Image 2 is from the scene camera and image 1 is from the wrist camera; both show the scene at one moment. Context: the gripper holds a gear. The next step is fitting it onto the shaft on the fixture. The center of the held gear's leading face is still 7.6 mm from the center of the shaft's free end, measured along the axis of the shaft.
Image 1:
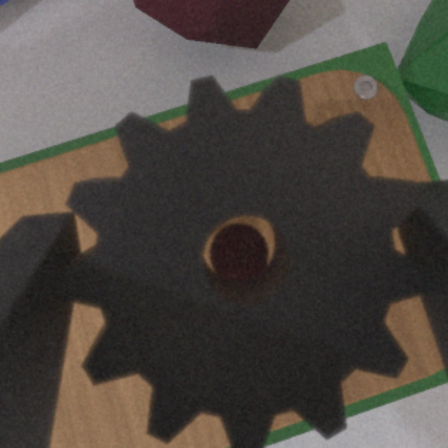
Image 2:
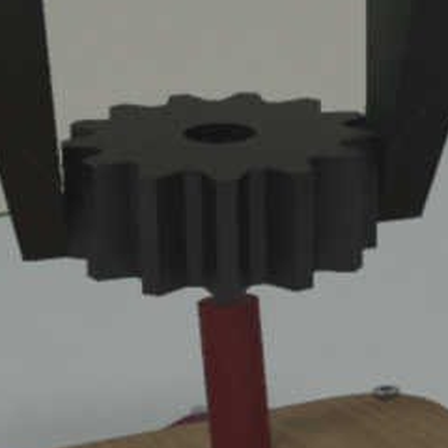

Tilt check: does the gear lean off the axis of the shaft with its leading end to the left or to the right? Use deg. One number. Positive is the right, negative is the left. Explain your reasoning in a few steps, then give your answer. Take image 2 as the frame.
Leading end at (221, 243)
10 mm back along its center line: (220, 173)
If it were straight, that would be at (215, 171)
The difference has a component of 5.0 px to the right
At about 7.43 px/mm, that's 5.0 / 7.43 = 0.7 mm
Its back end leans asin(0.7 / 10) = 4° that way, so its leading end points to the left
=> -4
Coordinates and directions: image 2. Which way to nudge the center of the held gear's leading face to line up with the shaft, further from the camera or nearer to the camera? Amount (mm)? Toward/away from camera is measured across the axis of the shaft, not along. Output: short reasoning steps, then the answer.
Leading end at (221, 243), shaft at (227, 300)
Gap along the axis ≈ 7.6 mm
Pushed straight on, it lands at (226, 298)
Its miss has a component of 2.2 px further from the camera
Scale that way ≈ 1.65 px/mm
Offset = 2.2 / 1.65 = 1.3 mm
=> Nearer, 1.3 mm
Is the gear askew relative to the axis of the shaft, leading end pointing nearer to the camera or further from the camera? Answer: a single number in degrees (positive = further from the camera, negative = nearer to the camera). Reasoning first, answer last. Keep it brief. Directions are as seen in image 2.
If it were straight, the gear would be seen about 79° from end-on
It's seen about 71° from end-on
Its back end leans 79 - 71 = 8° nearer to the camera, so its leading end points further from the camera
=> 8
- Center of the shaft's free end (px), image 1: (239, 253)
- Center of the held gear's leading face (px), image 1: (238, 242)
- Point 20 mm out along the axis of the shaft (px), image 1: (238, 252)
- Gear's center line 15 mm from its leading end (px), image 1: (246, 259)
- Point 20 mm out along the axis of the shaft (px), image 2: (214, 155)
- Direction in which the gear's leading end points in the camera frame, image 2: [0.03, 0.92, 0.40]
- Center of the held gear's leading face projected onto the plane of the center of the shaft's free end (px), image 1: (238, 243)
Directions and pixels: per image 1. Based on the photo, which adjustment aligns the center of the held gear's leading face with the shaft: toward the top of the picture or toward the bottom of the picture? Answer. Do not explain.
Down
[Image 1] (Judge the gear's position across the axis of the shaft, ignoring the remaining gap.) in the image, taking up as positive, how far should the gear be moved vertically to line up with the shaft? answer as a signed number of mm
-1.3 mm
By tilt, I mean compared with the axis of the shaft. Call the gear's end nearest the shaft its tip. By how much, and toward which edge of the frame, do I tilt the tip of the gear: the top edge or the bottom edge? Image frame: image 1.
8° toward the bottom edge
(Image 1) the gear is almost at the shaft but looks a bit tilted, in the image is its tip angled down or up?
its tip is angled up.
